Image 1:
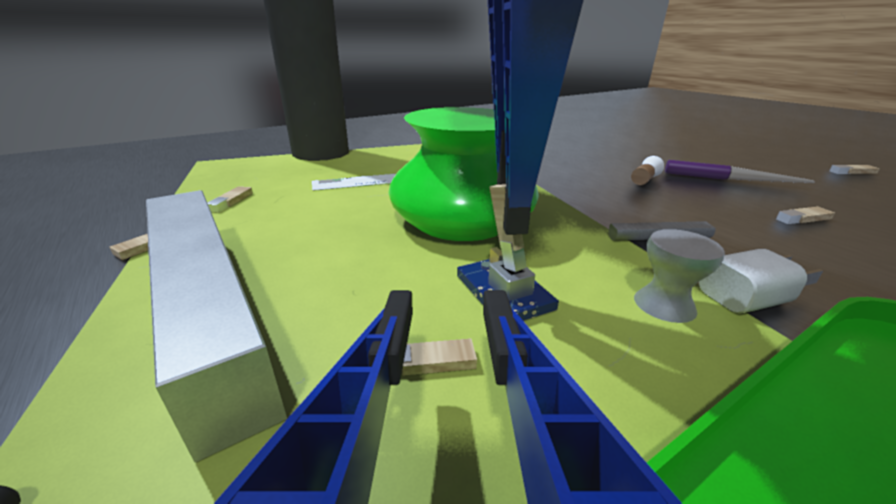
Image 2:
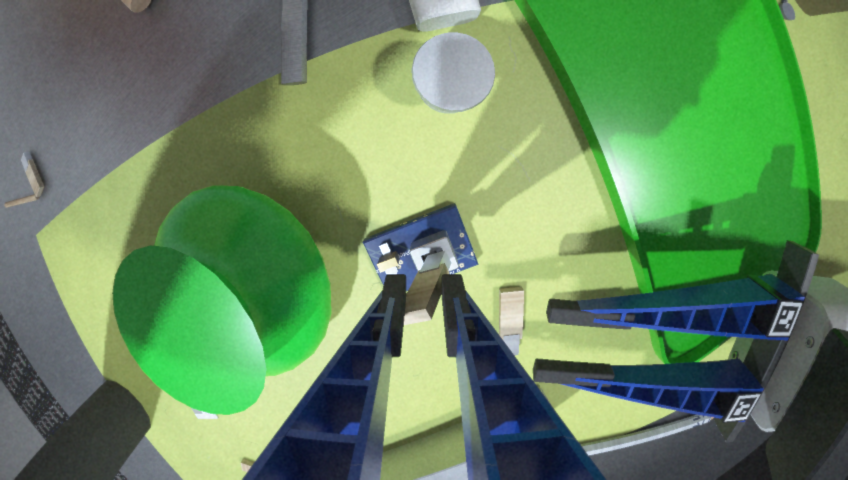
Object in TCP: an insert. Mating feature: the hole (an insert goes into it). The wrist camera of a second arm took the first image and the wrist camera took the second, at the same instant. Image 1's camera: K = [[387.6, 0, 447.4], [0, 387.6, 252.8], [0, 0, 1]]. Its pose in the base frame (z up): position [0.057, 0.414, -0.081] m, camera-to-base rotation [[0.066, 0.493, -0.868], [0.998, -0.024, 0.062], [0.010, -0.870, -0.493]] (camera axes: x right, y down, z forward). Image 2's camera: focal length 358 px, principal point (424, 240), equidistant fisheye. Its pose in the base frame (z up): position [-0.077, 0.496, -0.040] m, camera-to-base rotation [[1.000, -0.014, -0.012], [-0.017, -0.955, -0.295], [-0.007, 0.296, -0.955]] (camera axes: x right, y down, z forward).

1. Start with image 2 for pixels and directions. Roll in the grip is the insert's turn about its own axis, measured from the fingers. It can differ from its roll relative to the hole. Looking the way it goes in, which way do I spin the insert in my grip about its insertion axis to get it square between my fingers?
Clockwise

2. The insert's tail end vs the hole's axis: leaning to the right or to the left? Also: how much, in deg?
left, 16°

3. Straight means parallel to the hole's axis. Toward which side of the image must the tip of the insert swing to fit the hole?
Left

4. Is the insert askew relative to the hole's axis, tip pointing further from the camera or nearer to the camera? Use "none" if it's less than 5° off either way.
nearer

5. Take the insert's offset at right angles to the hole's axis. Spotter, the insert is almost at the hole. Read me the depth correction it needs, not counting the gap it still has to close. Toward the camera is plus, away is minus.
-1 mm

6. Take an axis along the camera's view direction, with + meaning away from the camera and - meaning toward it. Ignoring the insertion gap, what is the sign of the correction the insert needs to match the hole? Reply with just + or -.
+

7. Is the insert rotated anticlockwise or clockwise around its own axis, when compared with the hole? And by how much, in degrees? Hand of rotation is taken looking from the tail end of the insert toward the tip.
anticlockwise, 2°

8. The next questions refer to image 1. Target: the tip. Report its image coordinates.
(515, 267)

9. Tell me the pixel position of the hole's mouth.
(512, 268)

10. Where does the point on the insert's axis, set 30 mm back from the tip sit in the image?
(502, 194)

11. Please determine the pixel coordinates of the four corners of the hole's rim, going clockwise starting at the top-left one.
(499, 265), (513, 262), (524, 271), (511, 275)

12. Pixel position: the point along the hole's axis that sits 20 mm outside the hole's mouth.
(517, 224)

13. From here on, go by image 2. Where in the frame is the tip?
(439, 258)

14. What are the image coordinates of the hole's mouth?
(434, 259)

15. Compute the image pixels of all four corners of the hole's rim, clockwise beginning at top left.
(420, 255), (441, 247), (448, 263), (427, 271)

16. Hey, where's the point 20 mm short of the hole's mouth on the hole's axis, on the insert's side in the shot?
(435, 281)

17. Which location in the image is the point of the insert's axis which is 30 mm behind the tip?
(416, 310)

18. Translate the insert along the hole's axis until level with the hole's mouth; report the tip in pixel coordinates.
(439, 257)

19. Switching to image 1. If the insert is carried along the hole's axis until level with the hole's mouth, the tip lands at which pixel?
(515, 271)

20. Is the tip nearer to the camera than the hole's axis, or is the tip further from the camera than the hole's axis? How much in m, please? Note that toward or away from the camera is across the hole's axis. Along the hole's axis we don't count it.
nearer, 0.002 m

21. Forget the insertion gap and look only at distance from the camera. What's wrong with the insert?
Too close to the camera.
